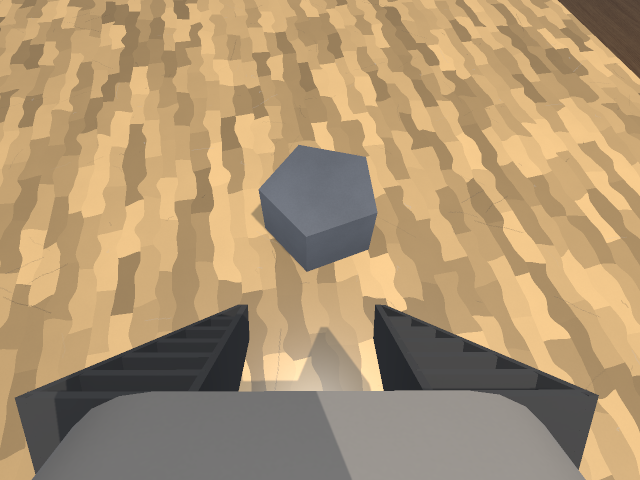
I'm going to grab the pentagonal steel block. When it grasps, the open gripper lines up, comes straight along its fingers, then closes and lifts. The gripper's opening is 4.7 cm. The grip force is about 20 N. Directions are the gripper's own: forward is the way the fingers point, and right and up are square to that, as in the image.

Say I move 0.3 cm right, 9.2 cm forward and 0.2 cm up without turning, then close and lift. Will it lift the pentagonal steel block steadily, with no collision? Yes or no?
No

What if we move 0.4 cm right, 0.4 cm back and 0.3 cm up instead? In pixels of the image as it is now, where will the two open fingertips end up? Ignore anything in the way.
(256, 319) and (386, 319)

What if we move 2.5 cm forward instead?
(257, 292) and (365, 292)

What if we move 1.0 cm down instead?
(249, 344) and (372, 343)

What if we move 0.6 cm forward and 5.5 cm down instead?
(256, 428) and (365, 427)
